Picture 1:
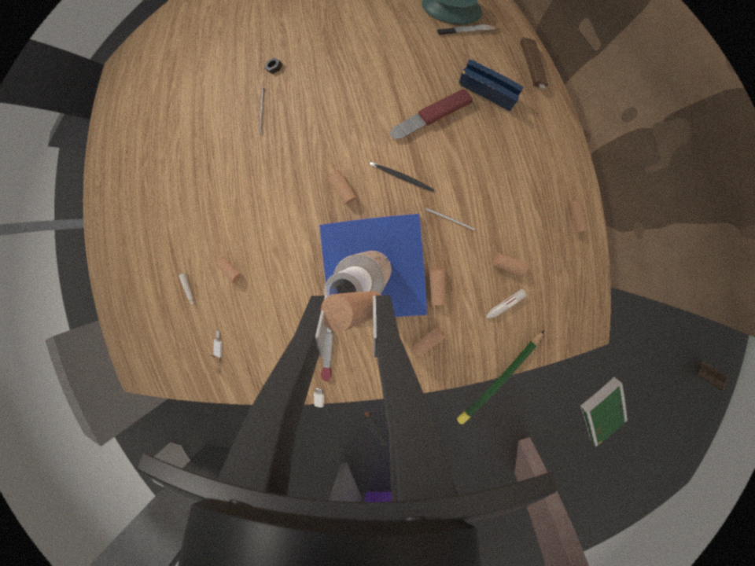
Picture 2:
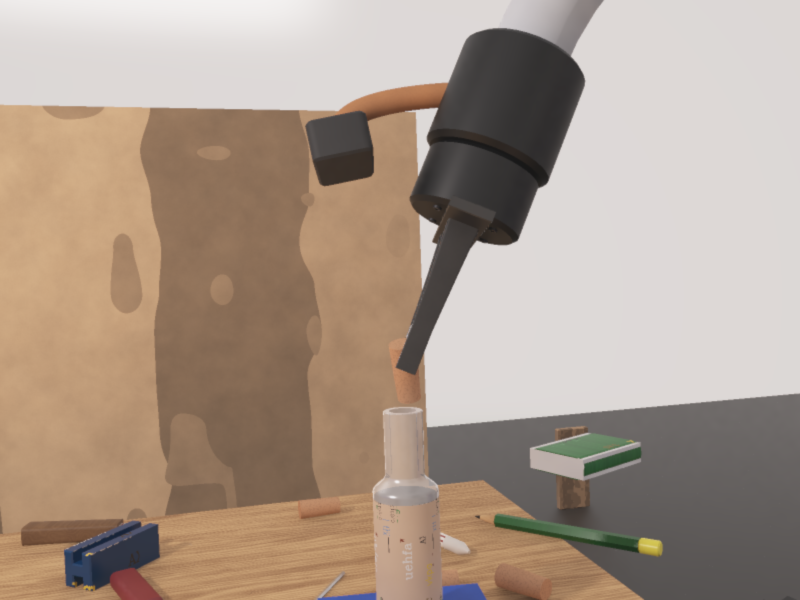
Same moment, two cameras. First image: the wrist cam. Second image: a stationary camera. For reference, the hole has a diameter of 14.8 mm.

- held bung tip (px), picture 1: [373, 303]
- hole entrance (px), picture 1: [342, 292]
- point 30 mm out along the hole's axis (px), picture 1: [325, 306]
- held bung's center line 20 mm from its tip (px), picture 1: [353, 308]
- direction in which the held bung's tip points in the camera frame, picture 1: [0.44, -0.06, 0.90]
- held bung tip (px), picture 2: [409, 398]
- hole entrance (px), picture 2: [402, 410]
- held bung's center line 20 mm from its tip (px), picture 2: [405, 366]
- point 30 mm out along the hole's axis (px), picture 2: [400, 355]
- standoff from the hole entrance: 3.7 mm
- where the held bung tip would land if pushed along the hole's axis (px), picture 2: [409, 404]
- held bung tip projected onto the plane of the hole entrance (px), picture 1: [374, 302]

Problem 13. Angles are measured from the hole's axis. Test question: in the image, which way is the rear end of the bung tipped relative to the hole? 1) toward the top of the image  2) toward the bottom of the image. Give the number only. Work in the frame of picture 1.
1

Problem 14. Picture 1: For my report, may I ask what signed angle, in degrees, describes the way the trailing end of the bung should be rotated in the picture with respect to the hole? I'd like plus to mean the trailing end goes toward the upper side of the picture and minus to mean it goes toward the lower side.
-6°

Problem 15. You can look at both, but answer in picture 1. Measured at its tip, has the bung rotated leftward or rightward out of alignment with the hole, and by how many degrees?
Rightward, 18°

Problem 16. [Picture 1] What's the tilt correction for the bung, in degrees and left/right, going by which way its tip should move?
18° left

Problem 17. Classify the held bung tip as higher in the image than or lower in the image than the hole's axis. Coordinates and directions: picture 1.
lower

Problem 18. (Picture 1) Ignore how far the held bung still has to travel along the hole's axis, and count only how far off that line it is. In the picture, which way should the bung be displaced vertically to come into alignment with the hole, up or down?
Up

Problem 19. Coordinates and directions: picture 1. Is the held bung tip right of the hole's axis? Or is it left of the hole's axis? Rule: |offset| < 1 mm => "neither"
right

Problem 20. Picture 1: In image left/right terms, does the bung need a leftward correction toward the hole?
Yes

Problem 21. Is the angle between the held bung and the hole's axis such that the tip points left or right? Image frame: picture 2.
right
